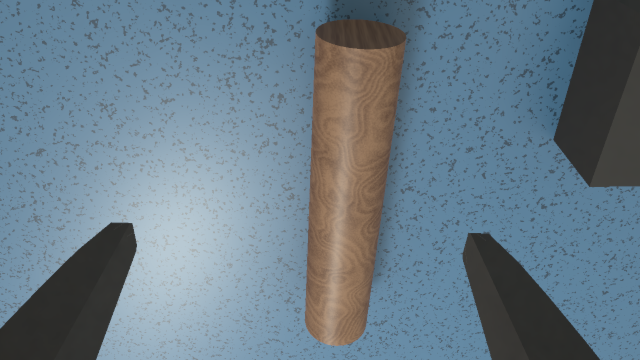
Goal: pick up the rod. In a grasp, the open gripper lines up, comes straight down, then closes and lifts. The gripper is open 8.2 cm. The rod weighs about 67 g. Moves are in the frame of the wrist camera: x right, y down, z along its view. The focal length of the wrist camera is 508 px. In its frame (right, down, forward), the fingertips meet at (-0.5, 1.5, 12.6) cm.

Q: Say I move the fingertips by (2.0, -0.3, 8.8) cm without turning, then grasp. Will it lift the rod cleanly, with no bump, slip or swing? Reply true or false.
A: true
